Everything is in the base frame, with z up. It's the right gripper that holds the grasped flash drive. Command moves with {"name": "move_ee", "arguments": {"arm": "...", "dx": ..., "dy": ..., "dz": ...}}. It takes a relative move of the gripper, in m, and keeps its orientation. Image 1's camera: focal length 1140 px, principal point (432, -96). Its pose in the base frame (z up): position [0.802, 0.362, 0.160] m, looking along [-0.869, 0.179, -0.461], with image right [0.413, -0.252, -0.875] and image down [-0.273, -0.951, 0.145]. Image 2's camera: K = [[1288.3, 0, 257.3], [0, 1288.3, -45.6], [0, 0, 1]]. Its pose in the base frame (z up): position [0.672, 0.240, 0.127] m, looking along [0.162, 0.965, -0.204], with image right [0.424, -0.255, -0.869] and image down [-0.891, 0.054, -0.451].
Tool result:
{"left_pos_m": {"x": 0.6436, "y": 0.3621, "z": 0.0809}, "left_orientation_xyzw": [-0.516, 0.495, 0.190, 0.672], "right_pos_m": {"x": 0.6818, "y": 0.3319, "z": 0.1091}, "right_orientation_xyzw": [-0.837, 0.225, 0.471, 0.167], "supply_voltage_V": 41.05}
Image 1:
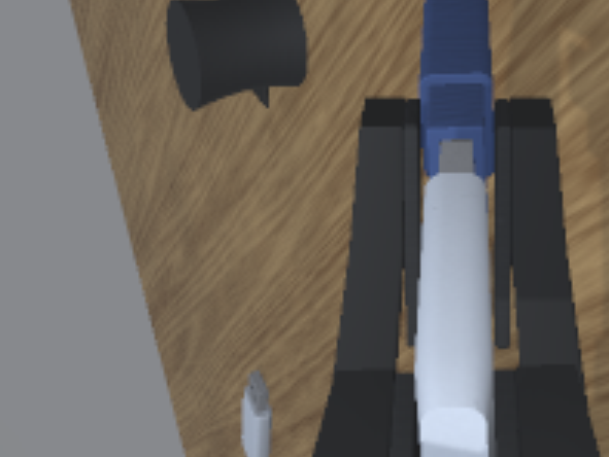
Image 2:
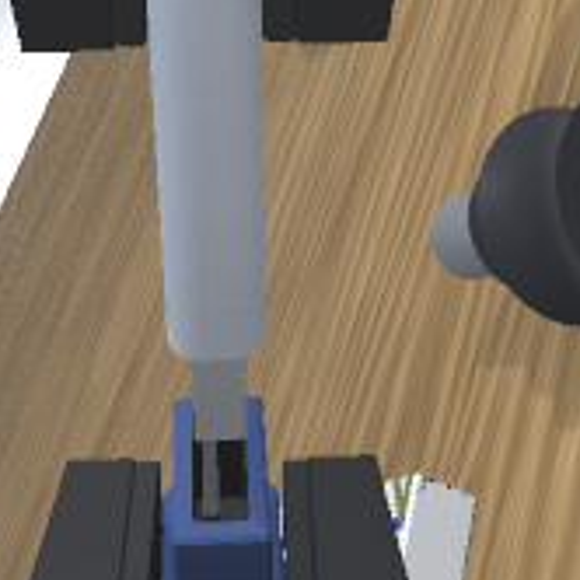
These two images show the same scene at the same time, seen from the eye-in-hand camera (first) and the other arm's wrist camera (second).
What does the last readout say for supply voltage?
41.05 V
